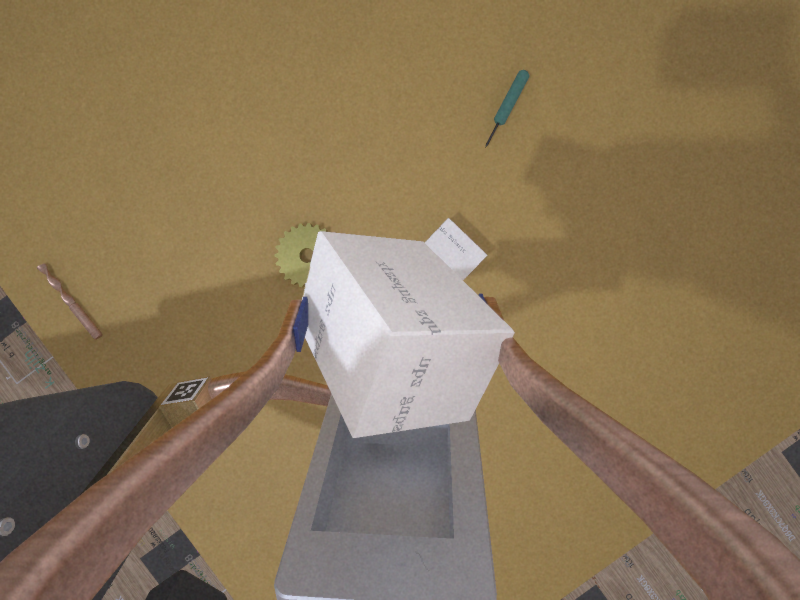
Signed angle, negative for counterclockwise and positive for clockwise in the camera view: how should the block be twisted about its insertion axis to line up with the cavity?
31°
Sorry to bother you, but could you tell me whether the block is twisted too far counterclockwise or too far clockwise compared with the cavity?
Counterclockwise
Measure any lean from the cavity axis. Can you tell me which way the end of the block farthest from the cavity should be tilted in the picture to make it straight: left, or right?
Left
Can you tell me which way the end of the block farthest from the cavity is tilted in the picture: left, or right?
Right
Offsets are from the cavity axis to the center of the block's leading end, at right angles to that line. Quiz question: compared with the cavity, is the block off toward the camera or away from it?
Away from it
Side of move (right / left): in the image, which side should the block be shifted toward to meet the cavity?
Right
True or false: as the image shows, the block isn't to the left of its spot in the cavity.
False
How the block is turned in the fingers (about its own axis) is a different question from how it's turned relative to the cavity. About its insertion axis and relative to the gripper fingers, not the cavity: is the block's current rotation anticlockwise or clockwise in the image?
anticlockwise
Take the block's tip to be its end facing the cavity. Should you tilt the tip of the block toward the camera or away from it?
toward
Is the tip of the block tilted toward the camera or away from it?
away
